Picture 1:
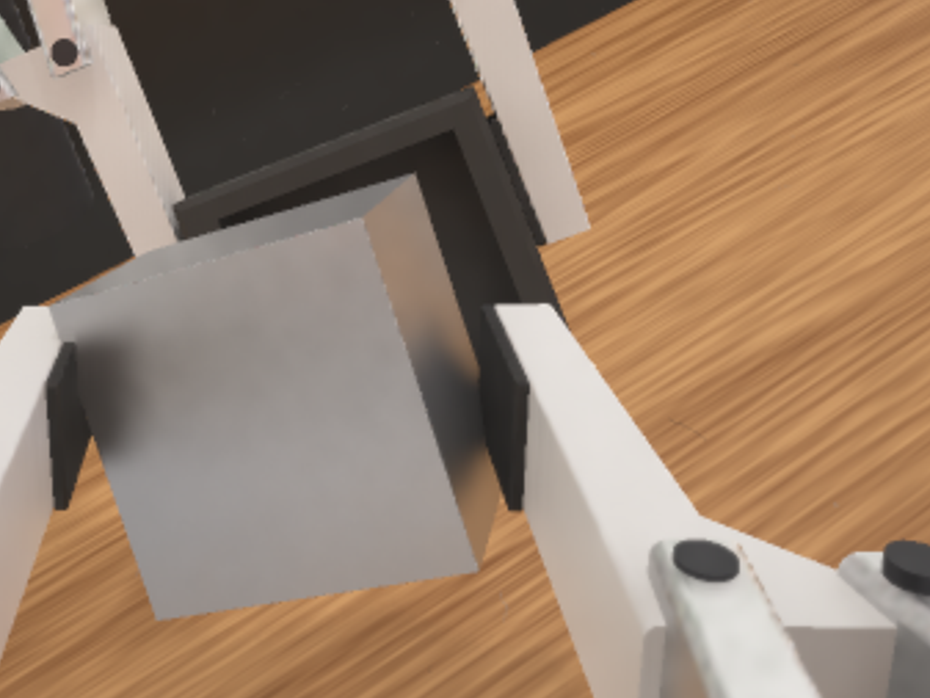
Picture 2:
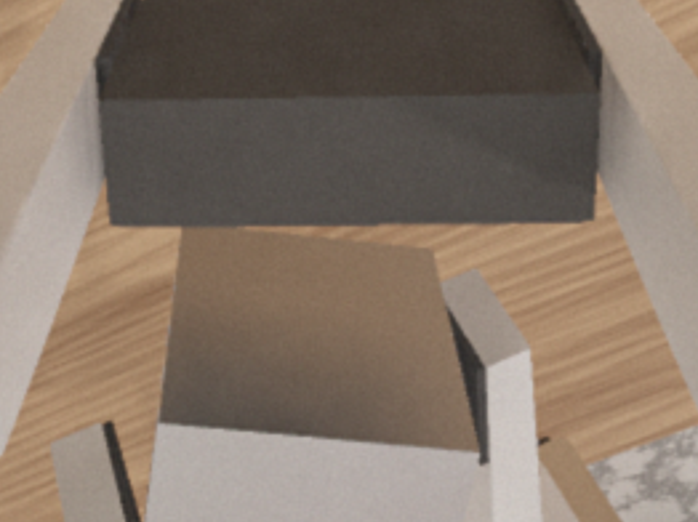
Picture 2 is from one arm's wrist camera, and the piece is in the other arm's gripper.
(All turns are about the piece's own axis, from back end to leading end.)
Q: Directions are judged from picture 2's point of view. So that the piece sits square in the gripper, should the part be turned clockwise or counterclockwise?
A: Counterclockwise

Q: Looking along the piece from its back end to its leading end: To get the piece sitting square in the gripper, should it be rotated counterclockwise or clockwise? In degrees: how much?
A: Clockwise, 19 degrees

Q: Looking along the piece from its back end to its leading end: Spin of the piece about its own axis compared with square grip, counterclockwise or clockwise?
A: Counterclockwise

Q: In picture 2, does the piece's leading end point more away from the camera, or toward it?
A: Toward

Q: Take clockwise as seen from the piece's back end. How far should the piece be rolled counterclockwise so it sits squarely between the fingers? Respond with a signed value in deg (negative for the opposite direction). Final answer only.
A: -19
